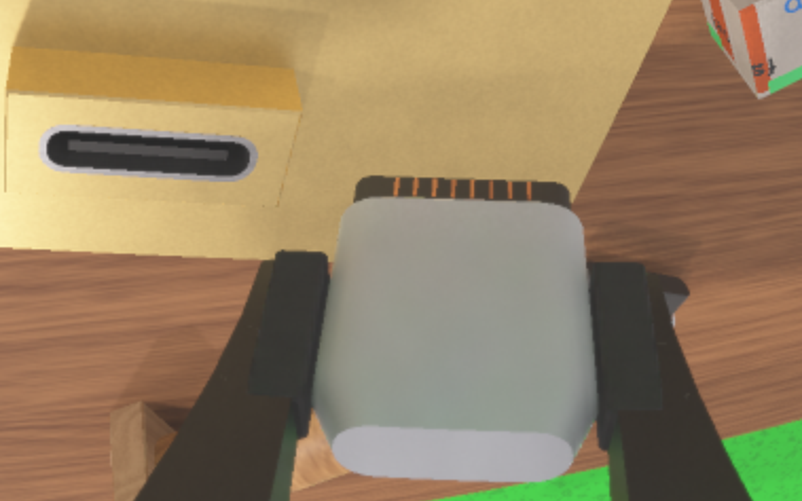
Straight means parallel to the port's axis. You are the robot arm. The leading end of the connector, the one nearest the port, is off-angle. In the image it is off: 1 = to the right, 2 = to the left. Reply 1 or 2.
1
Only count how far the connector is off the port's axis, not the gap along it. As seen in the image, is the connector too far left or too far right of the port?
Too far right
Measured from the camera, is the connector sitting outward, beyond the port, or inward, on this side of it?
Outward
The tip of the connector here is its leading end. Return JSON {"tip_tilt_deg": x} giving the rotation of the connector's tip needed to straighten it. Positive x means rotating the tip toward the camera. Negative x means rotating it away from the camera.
{"tip_tilt_deg": 5}
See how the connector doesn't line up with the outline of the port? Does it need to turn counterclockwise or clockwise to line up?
clockwise
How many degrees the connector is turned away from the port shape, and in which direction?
16° counterclockwise
